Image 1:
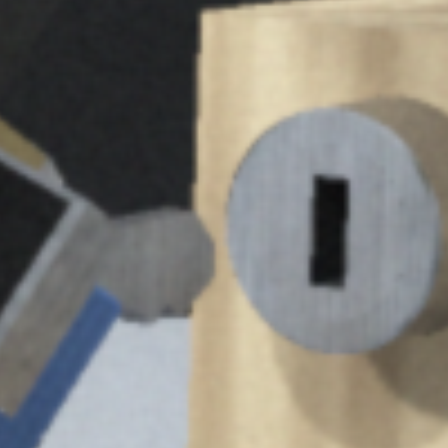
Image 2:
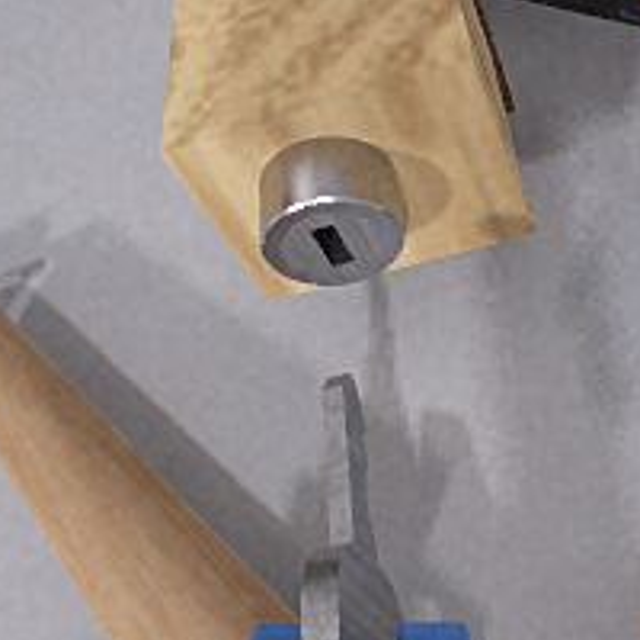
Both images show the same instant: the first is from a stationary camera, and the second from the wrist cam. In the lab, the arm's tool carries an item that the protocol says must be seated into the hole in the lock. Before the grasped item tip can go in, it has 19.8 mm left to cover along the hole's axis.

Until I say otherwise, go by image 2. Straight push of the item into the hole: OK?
Yes. It's lined up and straight, so slide it straight in.
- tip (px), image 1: [200, 259]
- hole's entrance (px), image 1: [329, 232]
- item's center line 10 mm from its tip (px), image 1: [130, 275]
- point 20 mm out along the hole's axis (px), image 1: [198, 261]
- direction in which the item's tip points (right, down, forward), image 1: [0.50, -0.14, 0.86]
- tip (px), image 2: [342, 379]
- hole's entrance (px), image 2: [332, 245]
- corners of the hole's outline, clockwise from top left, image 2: [309, 230], [333, 224], [355, 260], [332, 266]
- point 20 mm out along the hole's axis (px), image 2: [342, 381]
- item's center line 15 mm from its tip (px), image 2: [351, 505]
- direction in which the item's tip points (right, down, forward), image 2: [-0.05, -0.71, 0.71]
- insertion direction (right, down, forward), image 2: [-0.05, -0.70, 0.71]
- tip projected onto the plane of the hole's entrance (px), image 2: [332, 245]
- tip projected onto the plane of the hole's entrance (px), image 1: [330, 230]
